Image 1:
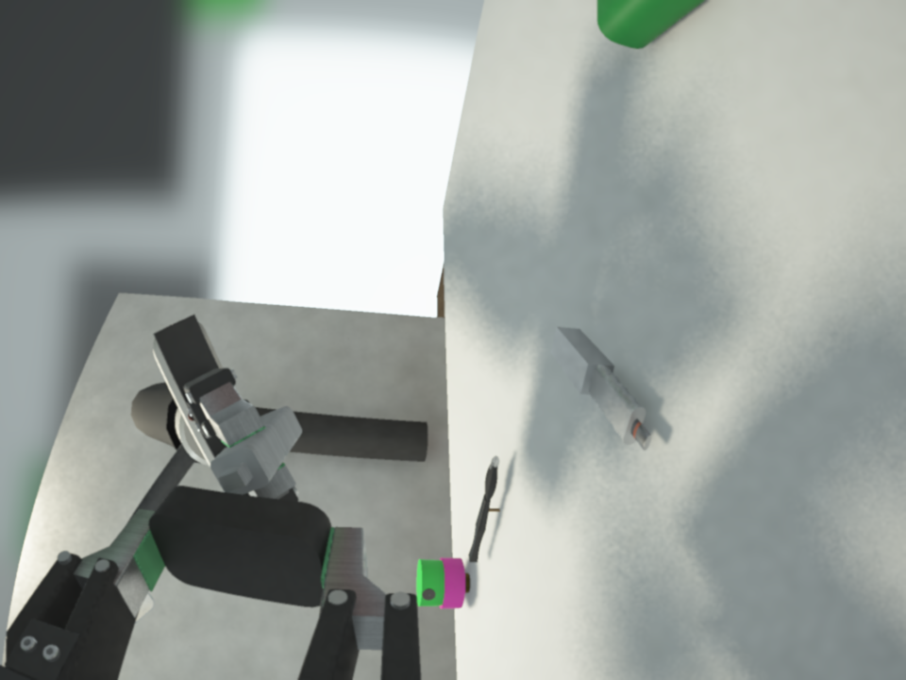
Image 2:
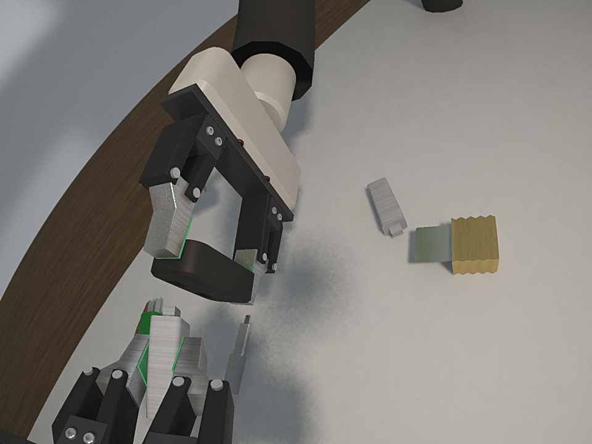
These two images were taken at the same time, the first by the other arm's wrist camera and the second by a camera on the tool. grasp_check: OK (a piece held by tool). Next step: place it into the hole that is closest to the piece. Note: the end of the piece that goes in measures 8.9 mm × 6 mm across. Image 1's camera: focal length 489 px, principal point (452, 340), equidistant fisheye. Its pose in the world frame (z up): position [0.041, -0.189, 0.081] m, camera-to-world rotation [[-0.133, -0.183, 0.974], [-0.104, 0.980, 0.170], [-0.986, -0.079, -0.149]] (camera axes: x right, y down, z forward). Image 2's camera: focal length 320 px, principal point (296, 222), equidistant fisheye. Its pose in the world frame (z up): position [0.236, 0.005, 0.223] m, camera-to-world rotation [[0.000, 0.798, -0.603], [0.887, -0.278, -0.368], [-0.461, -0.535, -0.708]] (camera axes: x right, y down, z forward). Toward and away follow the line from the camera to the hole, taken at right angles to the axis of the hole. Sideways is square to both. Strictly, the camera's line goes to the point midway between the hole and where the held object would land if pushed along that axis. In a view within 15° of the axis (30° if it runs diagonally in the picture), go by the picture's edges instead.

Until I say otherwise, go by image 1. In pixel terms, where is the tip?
(231, 481)

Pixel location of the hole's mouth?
(217, 505)

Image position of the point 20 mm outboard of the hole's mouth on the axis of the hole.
(240, 469)

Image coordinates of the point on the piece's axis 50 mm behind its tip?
(277, 428)

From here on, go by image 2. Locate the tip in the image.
(172, 308)

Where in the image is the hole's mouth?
(178, 284)

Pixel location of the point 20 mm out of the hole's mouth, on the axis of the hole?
(170, 323)

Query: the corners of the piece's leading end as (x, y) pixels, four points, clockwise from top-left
(164, 305), (175, 305), (180, 310), (169, 310)

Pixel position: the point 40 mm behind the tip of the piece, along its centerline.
(166, 390)

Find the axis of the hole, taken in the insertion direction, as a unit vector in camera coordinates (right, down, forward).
[0.10, -0.90, 0.42]

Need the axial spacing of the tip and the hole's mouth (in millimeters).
12.2 mm

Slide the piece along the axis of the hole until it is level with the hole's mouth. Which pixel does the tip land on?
(177, 284)

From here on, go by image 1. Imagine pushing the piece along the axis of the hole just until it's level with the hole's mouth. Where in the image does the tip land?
(216, 504)

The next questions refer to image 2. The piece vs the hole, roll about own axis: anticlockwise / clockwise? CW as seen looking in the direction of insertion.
Clockwise

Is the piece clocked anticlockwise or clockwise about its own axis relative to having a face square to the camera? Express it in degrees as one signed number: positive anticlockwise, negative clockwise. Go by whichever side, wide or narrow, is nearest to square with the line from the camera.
20

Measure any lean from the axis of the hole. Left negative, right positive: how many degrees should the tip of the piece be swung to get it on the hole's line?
5°

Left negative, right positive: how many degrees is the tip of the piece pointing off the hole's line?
-5°

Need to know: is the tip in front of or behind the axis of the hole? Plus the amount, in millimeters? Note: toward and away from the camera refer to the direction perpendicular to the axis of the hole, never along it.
Behind, 0.4 mm

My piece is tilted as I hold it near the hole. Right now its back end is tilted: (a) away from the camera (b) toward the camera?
b

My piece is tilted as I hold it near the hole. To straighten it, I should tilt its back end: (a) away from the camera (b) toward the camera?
a

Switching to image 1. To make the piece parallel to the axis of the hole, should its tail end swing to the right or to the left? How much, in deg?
Left, 4°
